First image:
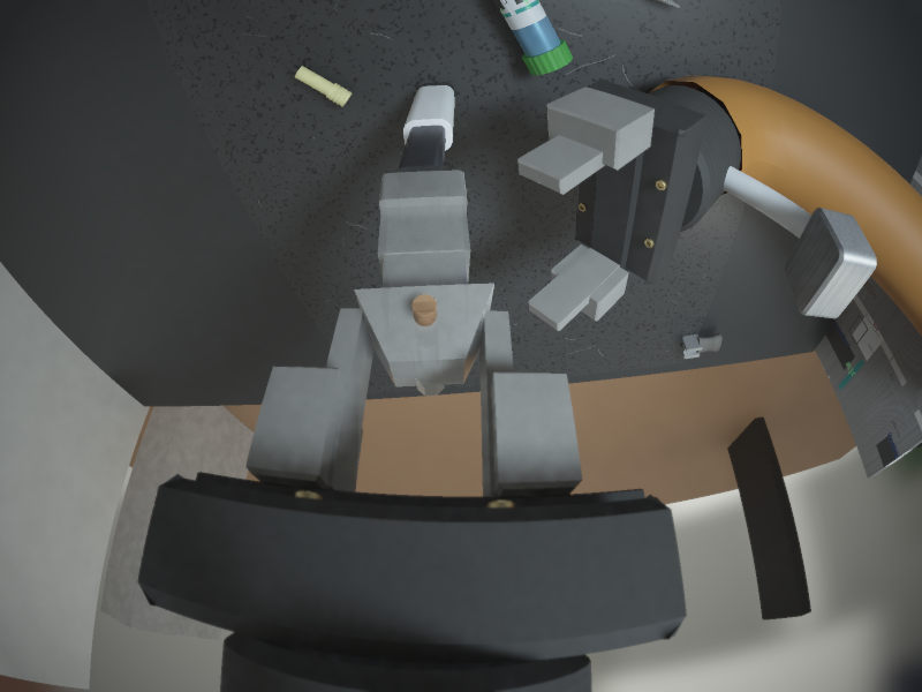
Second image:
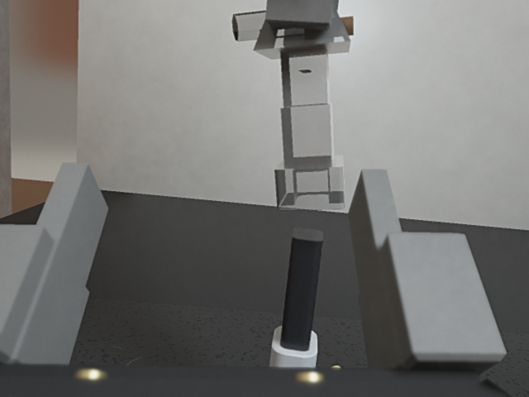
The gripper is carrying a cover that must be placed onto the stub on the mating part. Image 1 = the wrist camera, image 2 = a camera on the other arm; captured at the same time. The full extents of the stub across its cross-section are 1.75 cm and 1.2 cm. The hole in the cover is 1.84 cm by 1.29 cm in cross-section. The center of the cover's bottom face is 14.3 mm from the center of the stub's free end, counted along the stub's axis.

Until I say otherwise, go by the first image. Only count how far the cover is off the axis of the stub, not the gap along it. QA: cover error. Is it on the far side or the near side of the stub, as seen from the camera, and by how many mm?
Near side, 1 mm
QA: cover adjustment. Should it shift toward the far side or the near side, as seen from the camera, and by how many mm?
Far side, 1 mm
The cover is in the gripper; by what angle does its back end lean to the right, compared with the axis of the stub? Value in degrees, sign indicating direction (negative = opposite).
+6
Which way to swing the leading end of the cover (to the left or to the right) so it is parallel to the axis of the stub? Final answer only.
Right
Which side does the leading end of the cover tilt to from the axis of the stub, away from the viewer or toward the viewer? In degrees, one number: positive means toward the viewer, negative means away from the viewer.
+8
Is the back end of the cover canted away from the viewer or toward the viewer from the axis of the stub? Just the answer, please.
Away
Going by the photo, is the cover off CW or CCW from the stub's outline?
It's off 4° CW.
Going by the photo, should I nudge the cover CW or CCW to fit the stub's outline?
Nudge it 4° CCW.
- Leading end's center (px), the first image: [423, 196]
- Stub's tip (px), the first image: [419, 179]
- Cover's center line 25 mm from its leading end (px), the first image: [424, 244]
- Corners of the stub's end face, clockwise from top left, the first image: [396, 167], [440, 165], [442, 190], [400, 192]
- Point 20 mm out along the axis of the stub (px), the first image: [415, 205]
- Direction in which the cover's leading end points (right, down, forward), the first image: [-0.07, -0.87, 0.49]
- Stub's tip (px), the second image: [307, 234]
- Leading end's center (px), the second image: [312, 200]
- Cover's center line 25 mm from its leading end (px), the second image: [309, 134]
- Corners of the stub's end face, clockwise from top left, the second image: [293, 227], [322, 230], [323, 242], [291, 238]
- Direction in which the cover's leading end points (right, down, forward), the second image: [0.07, 0.97, 0.23]
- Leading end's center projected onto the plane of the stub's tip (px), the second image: [308, 236]
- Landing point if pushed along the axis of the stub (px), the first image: [426, 178]
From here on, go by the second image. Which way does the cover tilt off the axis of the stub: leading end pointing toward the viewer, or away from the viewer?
Away
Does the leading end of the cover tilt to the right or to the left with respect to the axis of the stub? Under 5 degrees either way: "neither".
Right
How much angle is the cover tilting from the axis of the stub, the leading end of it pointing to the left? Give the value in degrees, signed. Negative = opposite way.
-9
